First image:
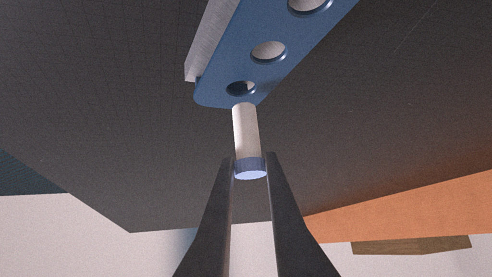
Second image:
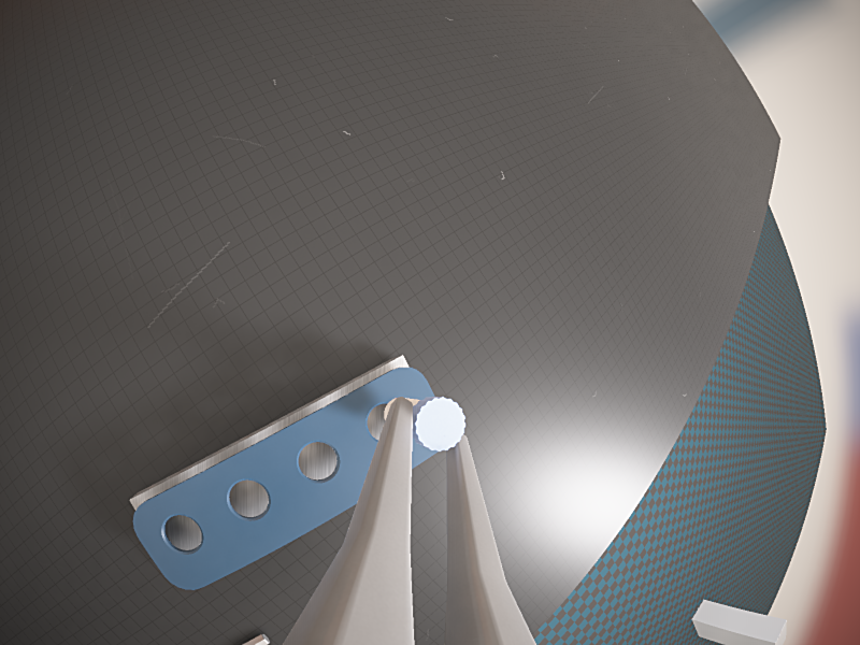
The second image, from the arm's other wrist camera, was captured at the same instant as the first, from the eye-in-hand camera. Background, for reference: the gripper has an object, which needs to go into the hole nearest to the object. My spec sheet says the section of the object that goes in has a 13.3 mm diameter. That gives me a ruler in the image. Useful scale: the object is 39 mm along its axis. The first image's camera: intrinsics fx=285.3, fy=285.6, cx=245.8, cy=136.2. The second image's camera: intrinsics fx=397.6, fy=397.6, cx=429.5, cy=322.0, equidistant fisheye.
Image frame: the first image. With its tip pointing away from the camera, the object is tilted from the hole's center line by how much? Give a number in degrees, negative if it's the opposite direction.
2

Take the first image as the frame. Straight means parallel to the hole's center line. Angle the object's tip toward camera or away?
toward

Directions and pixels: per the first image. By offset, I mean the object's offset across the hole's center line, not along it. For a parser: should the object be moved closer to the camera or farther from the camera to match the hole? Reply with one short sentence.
It should be moved closer to the camera.

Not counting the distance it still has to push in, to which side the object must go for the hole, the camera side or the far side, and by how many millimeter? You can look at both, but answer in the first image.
To the camera side, 4.8 mm.

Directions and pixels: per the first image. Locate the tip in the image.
(243, 107)

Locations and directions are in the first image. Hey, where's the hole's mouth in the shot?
(241, 89)

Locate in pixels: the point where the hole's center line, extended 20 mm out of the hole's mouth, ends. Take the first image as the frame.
(244, 121)

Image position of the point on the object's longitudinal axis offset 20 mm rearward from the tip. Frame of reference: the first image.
(247, 140)

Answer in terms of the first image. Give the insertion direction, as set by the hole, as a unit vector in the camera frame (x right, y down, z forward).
[-0.10, -0.93, 0.35]

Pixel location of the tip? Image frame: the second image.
(399, 414)

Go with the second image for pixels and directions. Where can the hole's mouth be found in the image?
(386, 422)

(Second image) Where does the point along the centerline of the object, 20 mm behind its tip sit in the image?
(417, 418)

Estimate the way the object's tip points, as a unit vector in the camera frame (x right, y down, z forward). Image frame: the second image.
[-0.39, 0.13, 0.91]

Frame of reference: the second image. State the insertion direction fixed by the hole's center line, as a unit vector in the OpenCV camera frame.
[-0.41, 0.16, 0.90]

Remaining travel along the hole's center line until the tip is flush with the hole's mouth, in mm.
9.0 mm

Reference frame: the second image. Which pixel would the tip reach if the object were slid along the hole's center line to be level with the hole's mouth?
(392, 412)

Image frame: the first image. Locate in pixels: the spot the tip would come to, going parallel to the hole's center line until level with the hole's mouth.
(242, 93)

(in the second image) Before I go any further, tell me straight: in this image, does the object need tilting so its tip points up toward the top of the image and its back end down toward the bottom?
No

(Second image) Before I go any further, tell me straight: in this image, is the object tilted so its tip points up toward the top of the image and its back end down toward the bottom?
Yes

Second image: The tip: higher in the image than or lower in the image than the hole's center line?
Higher

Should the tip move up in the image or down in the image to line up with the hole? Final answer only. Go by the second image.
Down

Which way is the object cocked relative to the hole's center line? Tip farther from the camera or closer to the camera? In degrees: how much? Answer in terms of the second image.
1 deg farther

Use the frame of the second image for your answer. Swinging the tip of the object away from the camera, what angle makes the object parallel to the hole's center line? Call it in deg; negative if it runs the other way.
-1
